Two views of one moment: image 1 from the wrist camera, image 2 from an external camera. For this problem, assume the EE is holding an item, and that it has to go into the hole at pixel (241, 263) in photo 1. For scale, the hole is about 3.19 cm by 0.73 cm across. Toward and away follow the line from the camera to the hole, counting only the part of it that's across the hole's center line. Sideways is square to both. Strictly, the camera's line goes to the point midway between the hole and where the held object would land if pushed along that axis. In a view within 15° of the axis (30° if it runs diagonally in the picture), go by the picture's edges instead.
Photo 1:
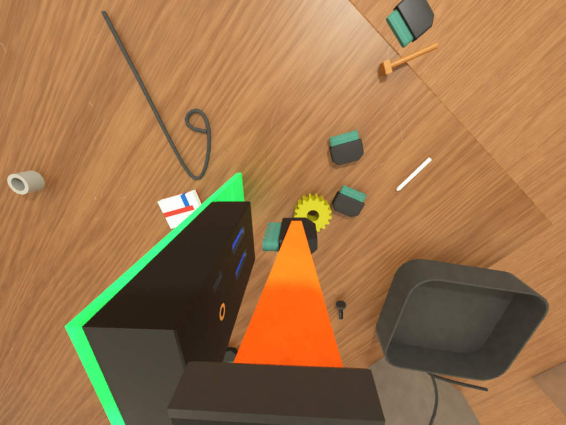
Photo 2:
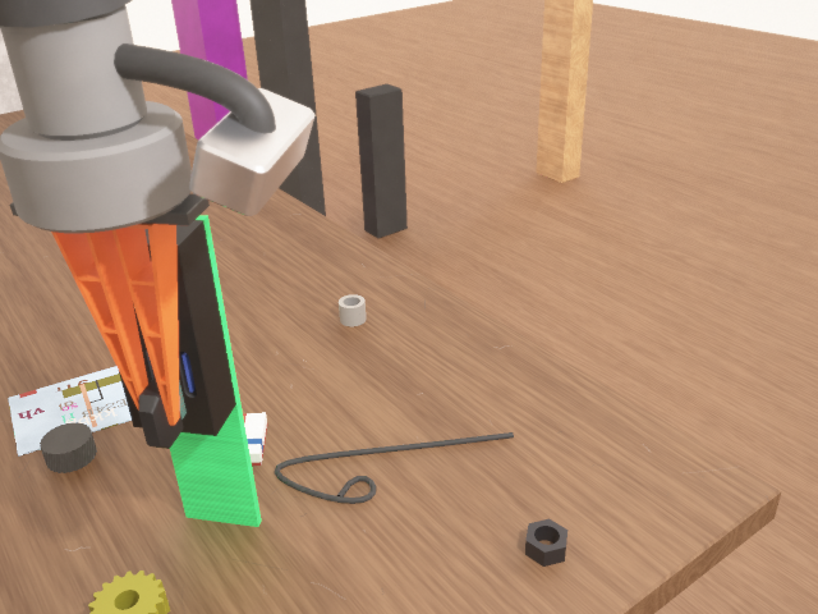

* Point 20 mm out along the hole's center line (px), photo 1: [271, 263]
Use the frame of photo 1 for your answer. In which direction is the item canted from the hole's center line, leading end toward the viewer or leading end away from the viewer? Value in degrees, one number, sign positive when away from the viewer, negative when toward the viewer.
0.0
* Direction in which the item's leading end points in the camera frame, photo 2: [0.20, -0.50, 0.84]
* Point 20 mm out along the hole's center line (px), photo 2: [139, 392]
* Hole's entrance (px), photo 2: [156, 372]
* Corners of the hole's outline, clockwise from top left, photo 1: [246, 247], [246, 255], [236, 282], [235, 273]
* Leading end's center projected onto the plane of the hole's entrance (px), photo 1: [238, 235]
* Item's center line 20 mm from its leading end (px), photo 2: [160, 415]
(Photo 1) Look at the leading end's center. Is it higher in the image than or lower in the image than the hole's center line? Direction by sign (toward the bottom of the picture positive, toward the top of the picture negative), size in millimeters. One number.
-18
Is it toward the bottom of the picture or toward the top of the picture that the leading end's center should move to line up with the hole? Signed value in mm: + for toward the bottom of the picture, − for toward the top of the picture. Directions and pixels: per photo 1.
18
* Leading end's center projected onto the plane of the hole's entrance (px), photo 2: [190, 373]
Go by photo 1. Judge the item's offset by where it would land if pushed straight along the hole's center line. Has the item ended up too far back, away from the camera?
No
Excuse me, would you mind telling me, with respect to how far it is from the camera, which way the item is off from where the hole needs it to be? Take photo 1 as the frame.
Too near the camera
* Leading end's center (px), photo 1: [265, 235]
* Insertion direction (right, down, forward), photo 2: [0.20, -0.50, 0.84]
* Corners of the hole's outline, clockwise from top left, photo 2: [144, 348], [156, 349], [167, 394], [155, 393]
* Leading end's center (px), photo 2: [176, 392]
